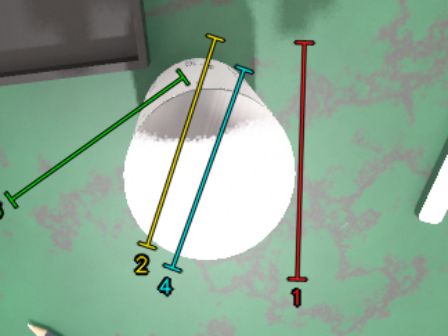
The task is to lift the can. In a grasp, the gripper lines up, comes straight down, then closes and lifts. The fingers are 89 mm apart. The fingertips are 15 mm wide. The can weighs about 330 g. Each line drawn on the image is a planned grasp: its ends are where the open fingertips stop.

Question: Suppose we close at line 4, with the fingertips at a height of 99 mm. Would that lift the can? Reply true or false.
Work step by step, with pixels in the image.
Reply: Open fingertips: (172, 268) and (244, 69)
Way in: clear.
The fingers overlap it by 23 mm from their tips.
Width at the pads: 65 mm
Once gripped, the pads press on it head-on.
Weight: about 330 g
Center of mass: (203, 145), 1 mm horizontally from the middle of where it's gripped
The pads can hold that.
Answer: true
